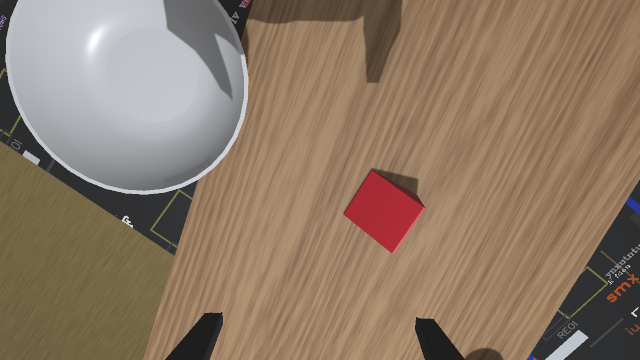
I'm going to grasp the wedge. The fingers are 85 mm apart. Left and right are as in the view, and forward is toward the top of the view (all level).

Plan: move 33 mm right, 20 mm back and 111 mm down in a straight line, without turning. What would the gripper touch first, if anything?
Nothing
